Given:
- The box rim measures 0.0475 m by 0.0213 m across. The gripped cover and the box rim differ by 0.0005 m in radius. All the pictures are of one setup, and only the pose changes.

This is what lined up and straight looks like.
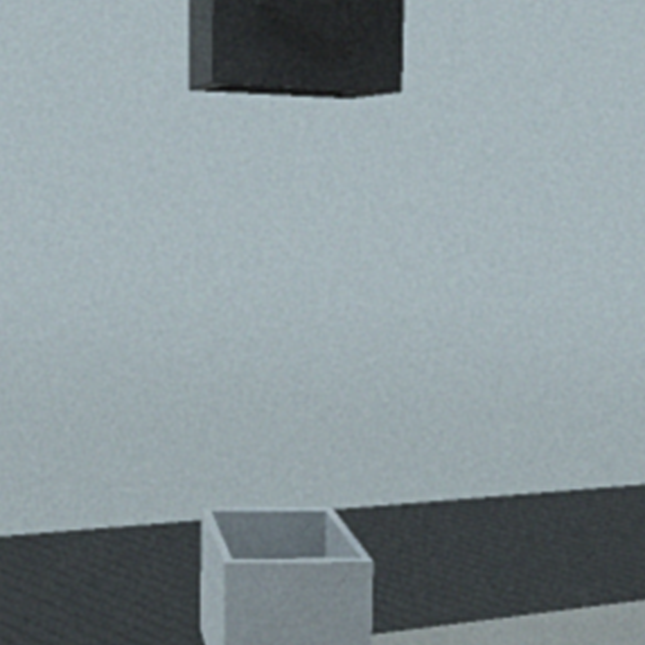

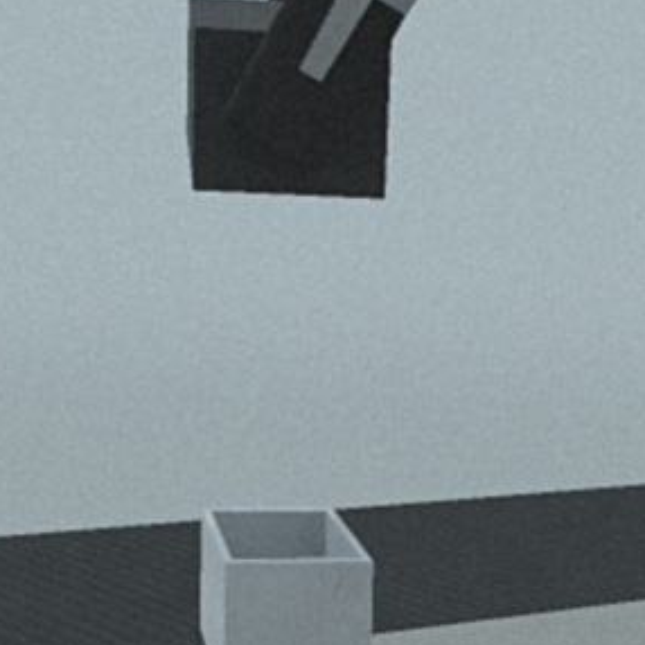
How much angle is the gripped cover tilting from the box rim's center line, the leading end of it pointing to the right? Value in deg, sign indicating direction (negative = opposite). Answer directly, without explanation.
-1
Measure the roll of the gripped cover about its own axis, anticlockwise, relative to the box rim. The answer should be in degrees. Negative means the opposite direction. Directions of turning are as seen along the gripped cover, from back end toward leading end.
-3
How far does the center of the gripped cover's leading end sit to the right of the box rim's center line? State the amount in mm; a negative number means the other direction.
-1.2
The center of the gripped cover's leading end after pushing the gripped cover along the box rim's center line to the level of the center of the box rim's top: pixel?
(274, 538)

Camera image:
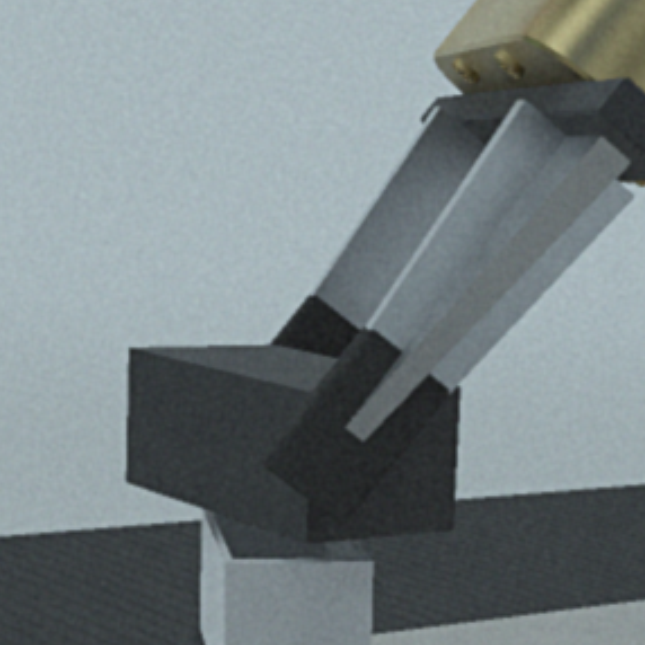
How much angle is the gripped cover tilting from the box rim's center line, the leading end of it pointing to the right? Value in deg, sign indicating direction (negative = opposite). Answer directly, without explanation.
-1
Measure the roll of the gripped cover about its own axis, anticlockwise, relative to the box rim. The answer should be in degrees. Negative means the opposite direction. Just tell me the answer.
+26
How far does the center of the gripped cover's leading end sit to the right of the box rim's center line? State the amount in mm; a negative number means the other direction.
+0.3
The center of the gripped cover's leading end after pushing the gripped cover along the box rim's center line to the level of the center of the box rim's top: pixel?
(284, 533)

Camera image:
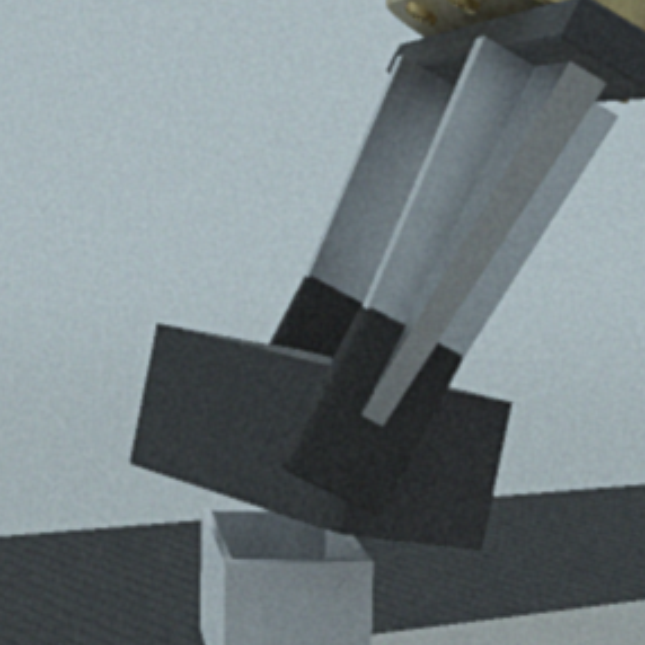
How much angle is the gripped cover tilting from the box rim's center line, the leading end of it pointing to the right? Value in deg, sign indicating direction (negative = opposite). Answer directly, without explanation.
-10
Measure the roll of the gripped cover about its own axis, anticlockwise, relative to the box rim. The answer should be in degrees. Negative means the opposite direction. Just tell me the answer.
+30
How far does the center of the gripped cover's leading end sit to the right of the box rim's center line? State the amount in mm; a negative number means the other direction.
+2.7
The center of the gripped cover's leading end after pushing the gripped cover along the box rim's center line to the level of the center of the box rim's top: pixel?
(300, 552)
